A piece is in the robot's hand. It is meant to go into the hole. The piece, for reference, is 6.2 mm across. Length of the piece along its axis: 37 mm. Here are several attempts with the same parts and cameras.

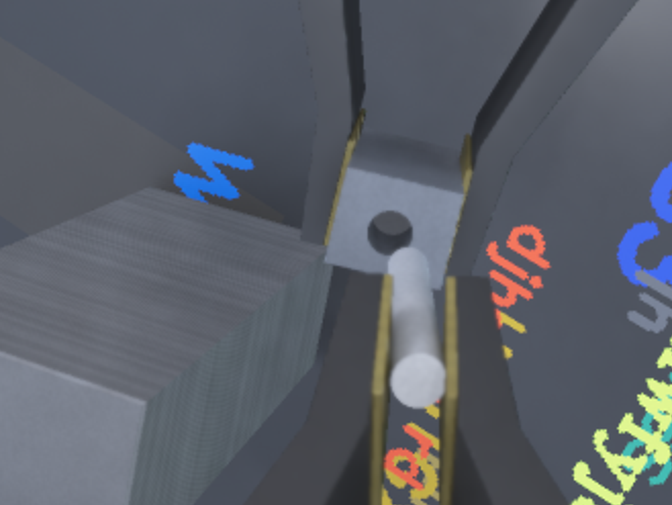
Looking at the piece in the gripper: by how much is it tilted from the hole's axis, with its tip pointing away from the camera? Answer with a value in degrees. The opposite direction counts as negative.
1

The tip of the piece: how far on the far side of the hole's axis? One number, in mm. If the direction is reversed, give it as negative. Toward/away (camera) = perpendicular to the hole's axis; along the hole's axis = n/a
3

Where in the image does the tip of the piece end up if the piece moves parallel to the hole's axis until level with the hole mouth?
[409, 251]

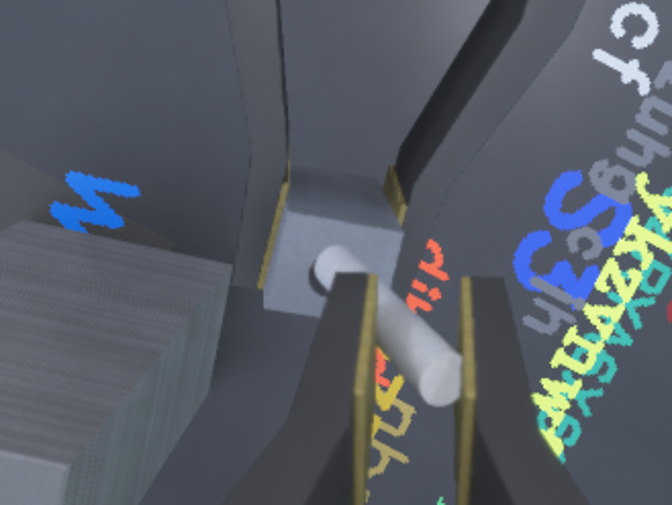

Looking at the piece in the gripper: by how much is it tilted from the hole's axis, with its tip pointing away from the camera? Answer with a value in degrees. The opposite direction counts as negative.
-4

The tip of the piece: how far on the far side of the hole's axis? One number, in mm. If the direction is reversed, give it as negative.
-5

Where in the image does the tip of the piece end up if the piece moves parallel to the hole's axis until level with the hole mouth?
[329, 244]

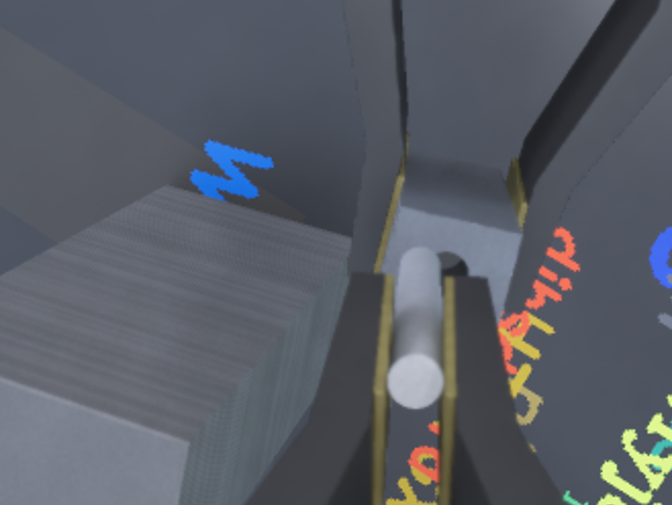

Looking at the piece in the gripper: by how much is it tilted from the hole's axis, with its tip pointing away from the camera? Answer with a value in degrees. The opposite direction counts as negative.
3

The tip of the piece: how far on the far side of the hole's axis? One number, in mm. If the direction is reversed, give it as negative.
-2

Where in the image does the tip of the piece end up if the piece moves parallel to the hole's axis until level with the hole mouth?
[420, 265]

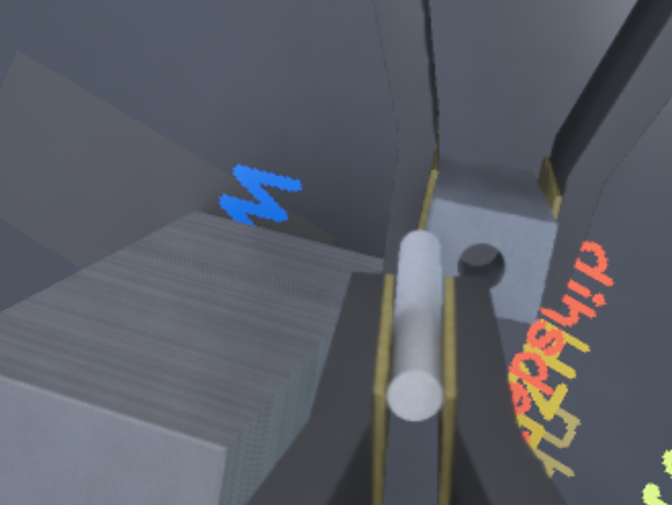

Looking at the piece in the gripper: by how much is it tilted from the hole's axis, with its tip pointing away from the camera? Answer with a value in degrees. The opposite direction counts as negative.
-7

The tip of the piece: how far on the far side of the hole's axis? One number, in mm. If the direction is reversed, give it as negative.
-4

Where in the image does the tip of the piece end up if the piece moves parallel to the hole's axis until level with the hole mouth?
[420, 248]

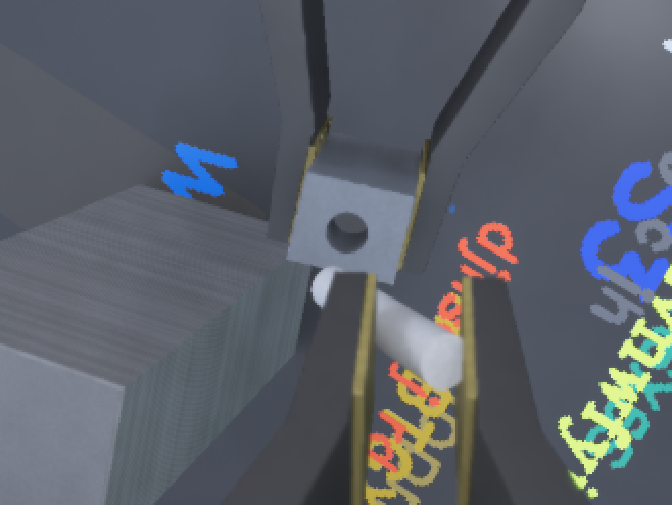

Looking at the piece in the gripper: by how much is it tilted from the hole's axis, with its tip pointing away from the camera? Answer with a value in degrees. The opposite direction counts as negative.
16

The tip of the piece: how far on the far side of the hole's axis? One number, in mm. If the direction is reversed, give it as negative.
2

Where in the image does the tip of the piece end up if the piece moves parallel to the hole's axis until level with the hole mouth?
[346, 241]

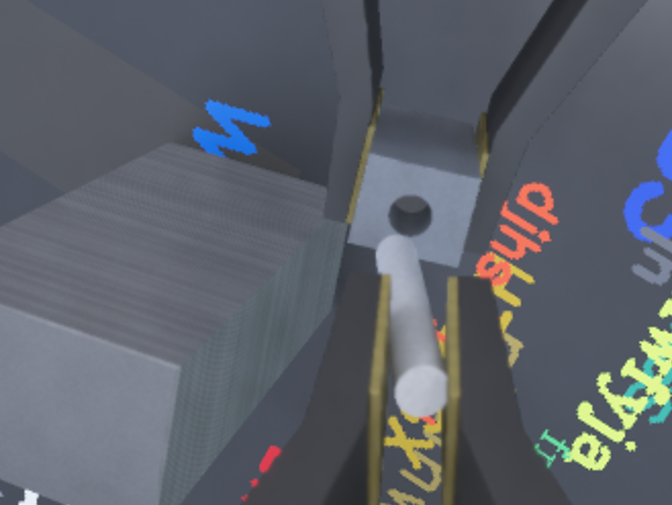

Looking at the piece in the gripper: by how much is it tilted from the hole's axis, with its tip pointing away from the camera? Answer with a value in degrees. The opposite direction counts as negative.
1

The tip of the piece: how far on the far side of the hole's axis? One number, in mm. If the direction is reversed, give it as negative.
1

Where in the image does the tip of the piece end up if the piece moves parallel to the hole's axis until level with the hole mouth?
[399, 219]

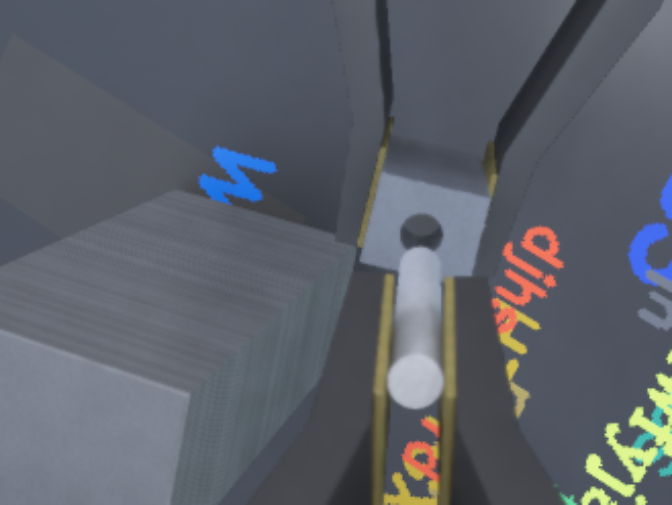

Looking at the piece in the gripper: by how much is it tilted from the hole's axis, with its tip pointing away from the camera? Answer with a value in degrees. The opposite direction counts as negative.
0

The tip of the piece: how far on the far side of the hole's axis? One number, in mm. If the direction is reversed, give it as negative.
0

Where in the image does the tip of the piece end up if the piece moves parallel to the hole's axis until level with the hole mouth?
[421, 234]
